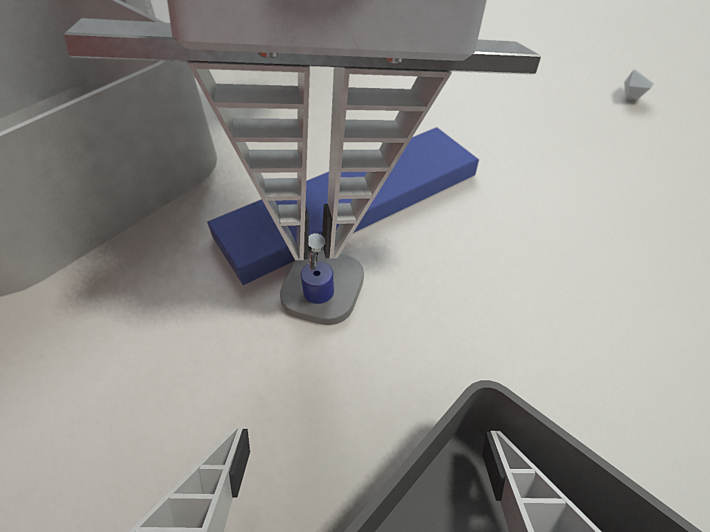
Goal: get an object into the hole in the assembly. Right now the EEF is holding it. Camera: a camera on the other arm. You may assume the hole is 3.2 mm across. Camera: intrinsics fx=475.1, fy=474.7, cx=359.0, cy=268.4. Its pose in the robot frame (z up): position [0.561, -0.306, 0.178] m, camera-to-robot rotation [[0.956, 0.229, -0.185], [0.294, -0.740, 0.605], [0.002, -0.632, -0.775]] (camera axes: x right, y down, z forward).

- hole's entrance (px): [316, 273]
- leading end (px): [312, 267]
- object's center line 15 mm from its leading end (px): [315, 247]
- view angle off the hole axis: 39 degrees
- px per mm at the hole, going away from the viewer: 1.8
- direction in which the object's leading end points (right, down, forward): [-0.16, 0.52, 0.84]
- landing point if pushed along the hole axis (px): [313, 278]
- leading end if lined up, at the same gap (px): [315, 262]
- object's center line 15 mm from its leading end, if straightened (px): [309, 243]
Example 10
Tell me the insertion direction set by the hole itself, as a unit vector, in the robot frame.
[0.00, 0.00, -1.00]
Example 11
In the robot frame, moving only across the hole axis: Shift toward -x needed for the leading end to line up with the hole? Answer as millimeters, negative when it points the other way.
-0.3
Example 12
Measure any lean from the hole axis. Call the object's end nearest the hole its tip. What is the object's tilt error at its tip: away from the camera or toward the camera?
The tip is off by 9° away from the camera.
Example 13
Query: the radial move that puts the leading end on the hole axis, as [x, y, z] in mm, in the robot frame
[0.3, 2.9, 0.0]
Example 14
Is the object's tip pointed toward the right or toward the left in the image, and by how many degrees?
Toward the left, 8°
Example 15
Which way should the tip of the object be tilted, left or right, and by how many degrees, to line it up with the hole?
Right, 8 degrees
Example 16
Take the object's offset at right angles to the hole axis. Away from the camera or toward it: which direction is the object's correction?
Away from the camera.
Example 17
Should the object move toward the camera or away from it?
away
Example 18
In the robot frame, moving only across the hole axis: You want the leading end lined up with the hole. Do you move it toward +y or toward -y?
+y
